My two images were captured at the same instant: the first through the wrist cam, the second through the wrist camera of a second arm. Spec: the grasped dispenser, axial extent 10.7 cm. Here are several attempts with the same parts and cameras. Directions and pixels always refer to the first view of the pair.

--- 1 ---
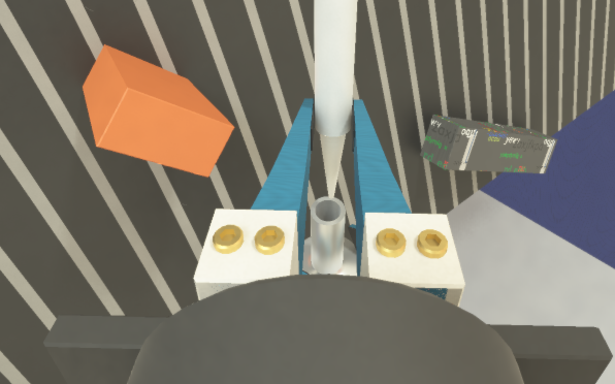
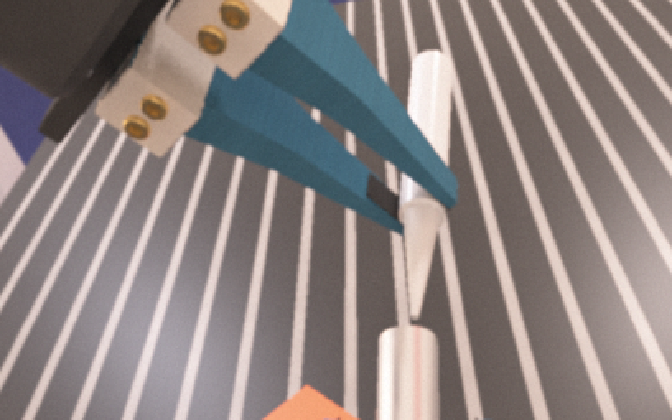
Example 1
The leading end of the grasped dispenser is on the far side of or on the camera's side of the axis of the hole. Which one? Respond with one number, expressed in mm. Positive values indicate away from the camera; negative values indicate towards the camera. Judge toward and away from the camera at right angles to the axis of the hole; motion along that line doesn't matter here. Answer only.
+1

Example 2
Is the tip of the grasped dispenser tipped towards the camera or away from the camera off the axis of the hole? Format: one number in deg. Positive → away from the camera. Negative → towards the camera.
-5

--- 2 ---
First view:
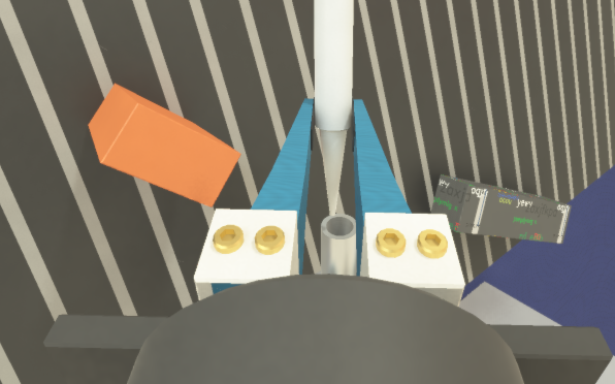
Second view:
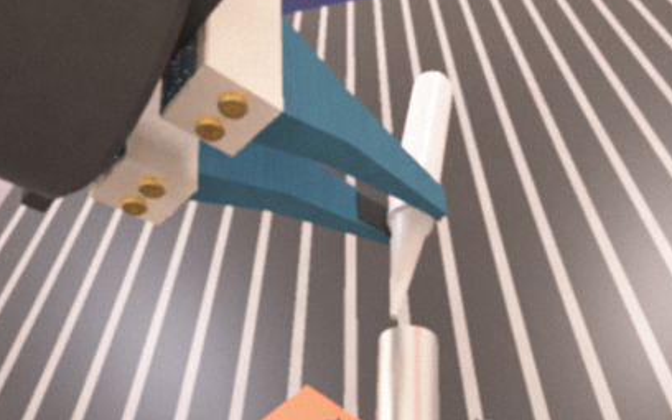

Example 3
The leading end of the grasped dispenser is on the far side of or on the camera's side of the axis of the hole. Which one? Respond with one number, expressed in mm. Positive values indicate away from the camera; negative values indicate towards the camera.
-2

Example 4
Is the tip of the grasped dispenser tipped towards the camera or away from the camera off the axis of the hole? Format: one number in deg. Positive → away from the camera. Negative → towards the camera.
-10

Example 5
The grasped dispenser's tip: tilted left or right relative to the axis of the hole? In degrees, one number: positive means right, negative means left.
+1

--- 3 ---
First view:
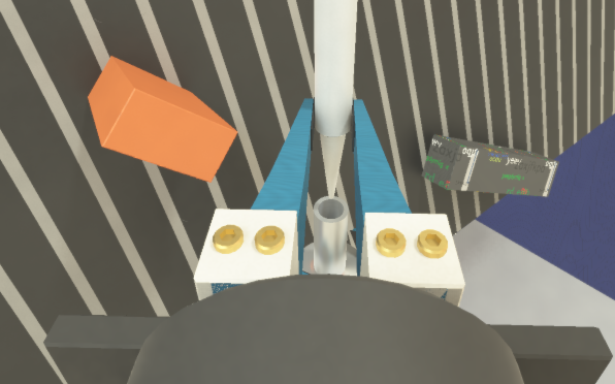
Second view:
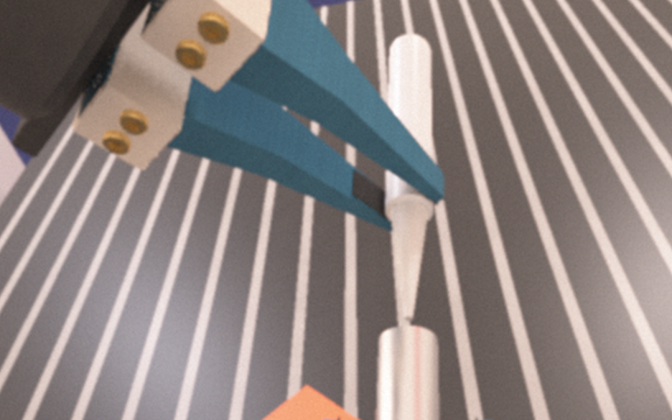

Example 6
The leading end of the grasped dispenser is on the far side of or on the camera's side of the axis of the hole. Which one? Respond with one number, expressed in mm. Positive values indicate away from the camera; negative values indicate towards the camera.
0

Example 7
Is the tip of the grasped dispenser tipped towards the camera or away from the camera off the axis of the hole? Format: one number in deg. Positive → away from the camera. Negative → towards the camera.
0

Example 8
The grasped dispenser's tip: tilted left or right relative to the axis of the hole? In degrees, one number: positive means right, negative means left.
0

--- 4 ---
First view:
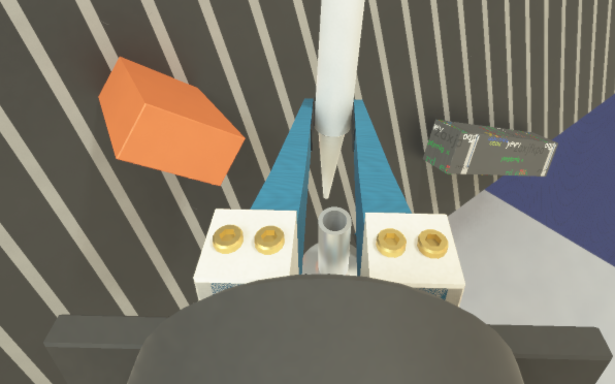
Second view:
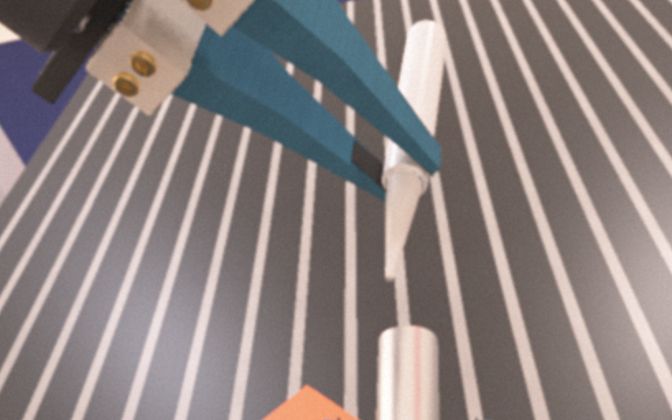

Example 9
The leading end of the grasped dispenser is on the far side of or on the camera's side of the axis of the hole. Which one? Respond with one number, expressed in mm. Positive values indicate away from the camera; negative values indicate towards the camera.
-3

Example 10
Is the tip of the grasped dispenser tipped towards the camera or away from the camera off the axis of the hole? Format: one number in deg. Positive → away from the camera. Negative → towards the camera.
-5

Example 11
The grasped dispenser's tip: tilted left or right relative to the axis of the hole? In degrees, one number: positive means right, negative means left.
-3

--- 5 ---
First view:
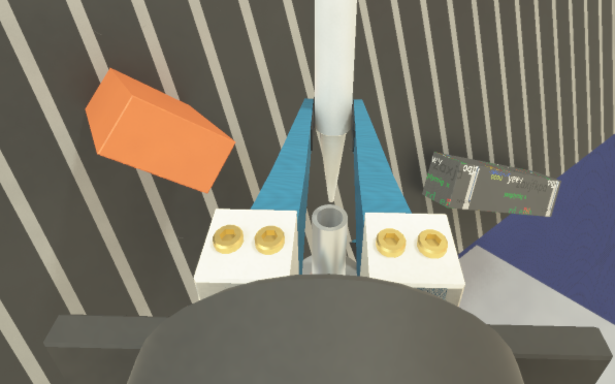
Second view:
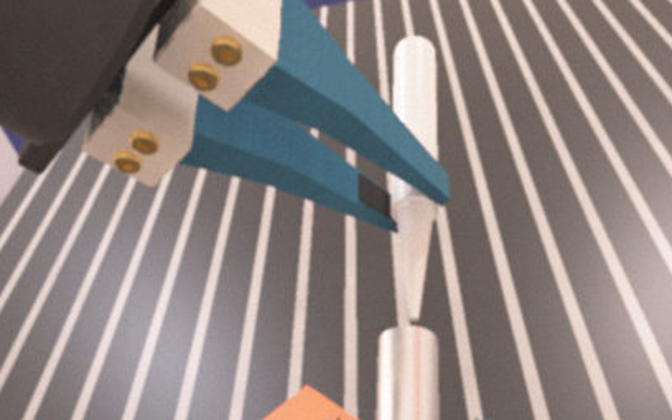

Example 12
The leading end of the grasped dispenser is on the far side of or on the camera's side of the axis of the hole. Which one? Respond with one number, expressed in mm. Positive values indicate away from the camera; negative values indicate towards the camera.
+2

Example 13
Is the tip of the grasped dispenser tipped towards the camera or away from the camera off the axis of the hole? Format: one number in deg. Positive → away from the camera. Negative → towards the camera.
0

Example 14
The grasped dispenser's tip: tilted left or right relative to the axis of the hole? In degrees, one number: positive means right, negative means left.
0
